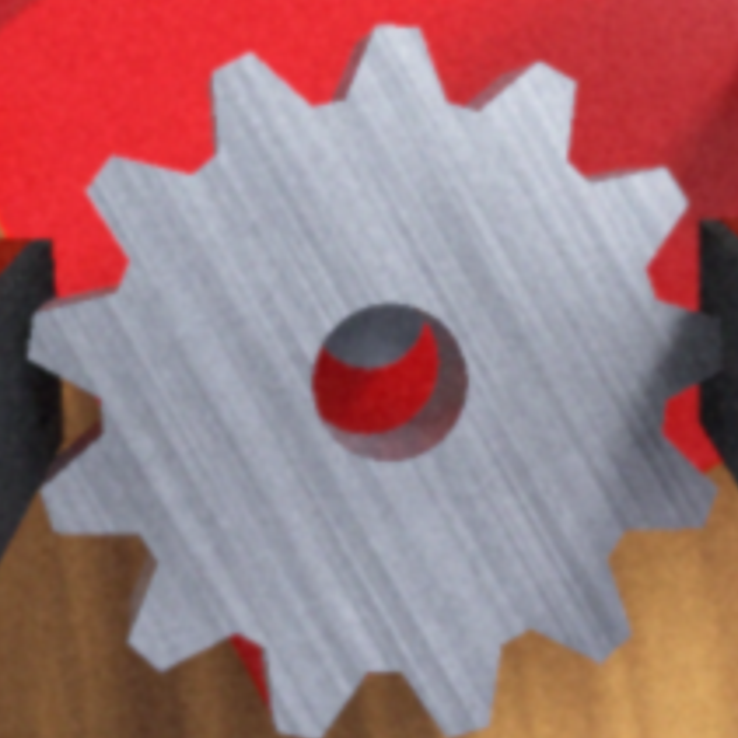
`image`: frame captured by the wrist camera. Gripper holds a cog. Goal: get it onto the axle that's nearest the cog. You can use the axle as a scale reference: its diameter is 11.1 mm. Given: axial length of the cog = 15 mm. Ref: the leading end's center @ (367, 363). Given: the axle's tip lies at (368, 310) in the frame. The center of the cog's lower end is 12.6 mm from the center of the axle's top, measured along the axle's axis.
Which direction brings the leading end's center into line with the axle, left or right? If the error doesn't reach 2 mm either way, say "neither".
neither
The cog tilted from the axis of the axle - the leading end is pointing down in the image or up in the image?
up
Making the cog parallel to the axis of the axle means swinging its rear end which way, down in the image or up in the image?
up
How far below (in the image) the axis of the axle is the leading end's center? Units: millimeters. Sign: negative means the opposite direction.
4.5
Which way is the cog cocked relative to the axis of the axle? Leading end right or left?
left
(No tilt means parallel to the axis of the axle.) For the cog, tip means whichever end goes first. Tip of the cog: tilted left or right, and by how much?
Left by 7°
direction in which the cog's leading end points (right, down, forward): [-0.13, 0.04, 0.99]
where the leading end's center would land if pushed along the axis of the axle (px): (368, 357)
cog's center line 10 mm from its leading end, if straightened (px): (367, 368)
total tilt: 8°
